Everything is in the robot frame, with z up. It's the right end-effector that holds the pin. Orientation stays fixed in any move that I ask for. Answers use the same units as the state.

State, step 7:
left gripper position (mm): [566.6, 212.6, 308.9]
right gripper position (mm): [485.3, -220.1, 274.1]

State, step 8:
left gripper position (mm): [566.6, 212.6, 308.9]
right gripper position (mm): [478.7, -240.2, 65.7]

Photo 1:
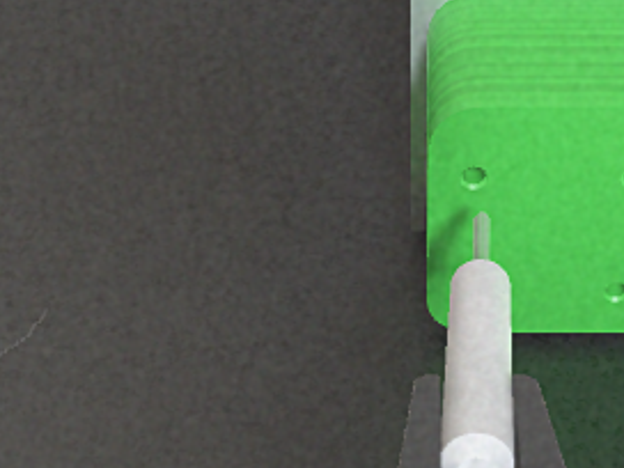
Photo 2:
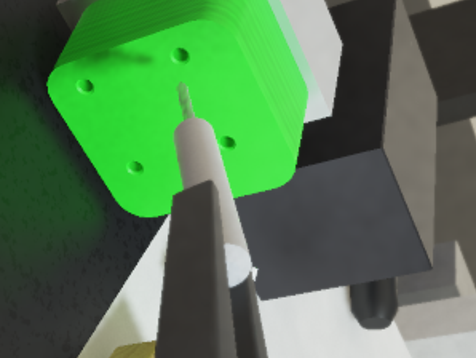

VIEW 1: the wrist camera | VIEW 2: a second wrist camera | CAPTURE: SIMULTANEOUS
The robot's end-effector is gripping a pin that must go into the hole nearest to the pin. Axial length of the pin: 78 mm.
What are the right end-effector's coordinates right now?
[478.7, -240.2, 65.7]
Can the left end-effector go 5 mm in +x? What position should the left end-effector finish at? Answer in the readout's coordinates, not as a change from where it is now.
[571.6, 212.6, 308.9]
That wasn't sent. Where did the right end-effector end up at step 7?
[485.3, -220.1, 274.1]
